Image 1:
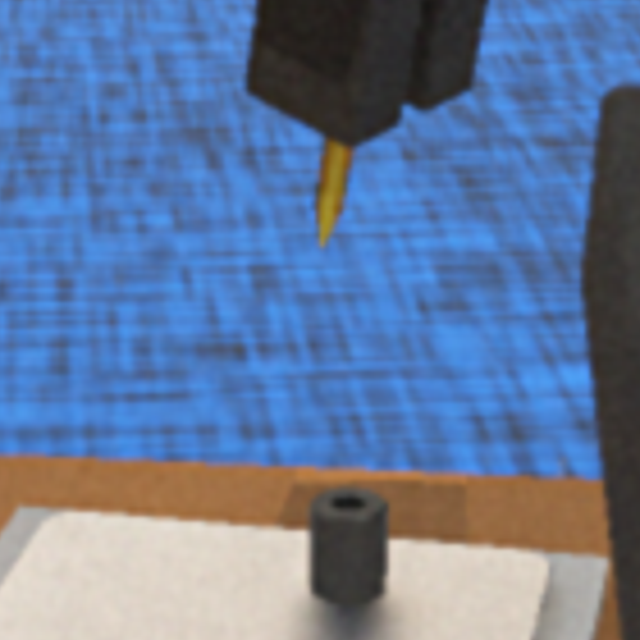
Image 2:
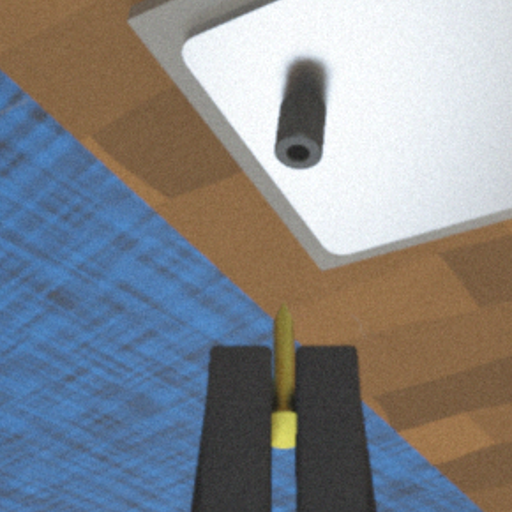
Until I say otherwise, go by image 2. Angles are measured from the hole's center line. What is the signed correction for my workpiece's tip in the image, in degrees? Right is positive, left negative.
4°
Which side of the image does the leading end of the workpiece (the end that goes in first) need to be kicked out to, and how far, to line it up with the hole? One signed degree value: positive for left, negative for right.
-4°
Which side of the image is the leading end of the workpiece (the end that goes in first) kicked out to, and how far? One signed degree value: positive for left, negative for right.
4°
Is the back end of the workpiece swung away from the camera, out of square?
No
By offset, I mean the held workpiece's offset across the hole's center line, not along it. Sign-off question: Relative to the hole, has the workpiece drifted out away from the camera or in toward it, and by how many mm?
Out away from the camera, 4.0 mm
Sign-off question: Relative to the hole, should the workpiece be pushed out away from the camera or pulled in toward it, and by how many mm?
In toward the camera, 4.0 mm
